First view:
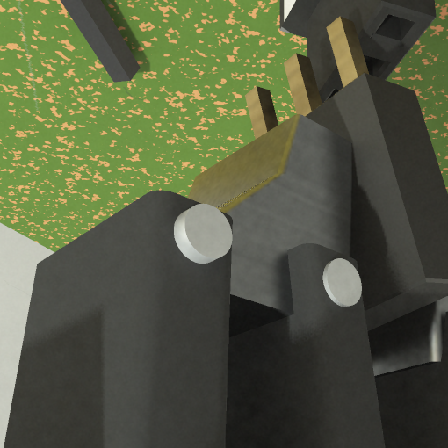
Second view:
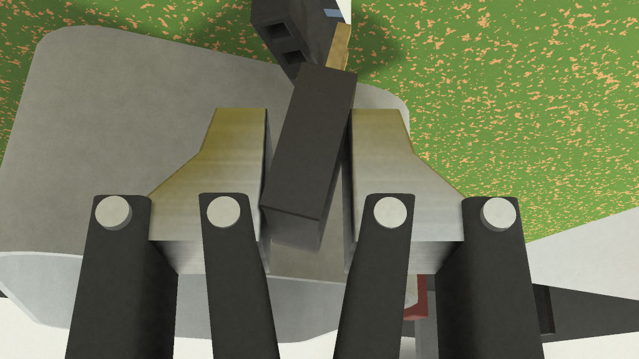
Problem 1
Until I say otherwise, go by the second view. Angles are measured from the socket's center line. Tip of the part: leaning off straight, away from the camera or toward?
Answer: Toward
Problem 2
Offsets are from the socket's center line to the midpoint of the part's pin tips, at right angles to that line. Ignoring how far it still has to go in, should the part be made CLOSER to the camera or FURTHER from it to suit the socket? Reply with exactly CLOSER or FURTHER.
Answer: FURTHER
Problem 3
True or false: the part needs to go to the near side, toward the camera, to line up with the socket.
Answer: False
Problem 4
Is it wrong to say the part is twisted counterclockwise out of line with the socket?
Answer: Yes
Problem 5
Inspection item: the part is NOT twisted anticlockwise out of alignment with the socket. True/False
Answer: True
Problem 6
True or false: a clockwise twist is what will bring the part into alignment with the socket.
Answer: False
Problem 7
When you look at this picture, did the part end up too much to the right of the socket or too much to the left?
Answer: right
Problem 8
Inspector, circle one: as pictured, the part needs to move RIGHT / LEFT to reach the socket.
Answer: Left
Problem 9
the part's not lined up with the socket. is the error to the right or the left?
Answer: to the right
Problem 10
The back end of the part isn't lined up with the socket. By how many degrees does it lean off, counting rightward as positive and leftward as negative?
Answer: -13°
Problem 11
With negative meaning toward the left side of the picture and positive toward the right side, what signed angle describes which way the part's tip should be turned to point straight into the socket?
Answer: -13°
